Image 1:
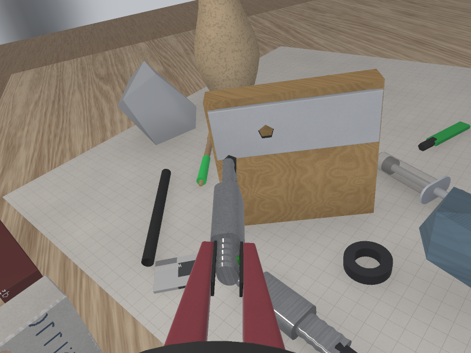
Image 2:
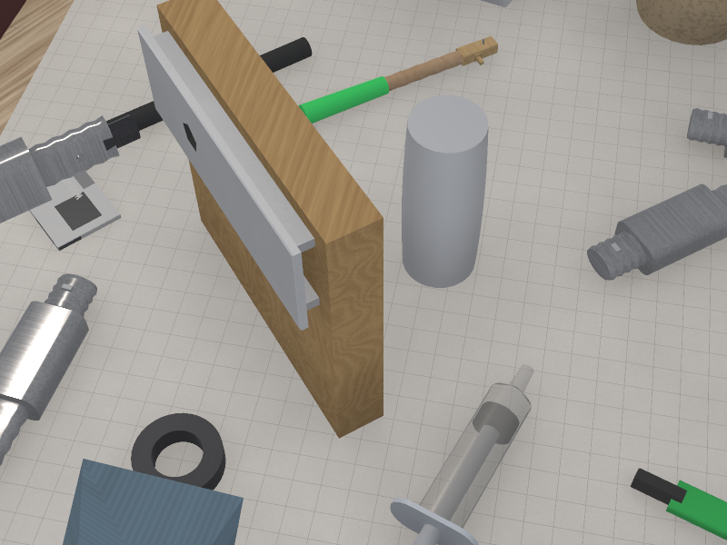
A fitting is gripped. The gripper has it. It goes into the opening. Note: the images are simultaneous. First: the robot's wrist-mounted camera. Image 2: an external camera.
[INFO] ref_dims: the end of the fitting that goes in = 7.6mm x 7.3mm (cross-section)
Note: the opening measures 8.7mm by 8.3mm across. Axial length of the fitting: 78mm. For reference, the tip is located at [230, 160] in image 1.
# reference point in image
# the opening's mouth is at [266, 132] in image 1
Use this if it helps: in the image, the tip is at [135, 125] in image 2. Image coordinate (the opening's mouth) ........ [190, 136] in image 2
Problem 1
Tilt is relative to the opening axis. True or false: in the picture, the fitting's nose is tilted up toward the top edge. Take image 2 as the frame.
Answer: True
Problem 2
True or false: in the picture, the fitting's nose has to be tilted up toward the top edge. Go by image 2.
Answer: False
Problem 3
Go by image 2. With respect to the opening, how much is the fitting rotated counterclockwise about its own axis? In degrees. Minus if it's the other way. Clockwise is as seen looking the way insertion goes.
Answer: 4
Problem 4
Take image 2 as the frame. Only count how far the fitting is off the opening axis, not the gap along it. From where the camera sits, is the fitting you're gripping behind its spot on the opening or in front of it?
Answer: Behind
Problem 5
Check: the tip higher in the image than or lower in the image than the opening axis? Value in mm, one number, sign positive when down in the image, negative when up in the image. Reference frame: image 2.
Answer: -8.5
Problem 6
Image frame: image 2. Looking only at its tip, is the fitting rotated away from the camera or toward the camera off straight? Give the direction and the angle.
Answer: Toward the camera, 2°
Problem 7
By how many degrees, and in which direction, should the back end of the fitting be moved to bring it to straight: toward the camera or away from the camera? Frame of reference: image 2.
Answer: 2°, toward the camera
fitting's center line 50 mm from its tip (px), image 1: [228, 225]
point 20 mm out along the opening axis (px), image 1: [268, 151]
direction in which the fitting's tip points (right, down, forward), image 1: [0.00, -0.63, 0.78]
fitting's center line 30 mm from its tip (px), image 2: [37, 168]
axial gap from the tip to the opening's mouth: 9.0 mm
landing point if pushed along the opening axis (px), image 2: [163, 113]
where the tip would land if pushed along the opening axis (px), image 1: [230, 151]
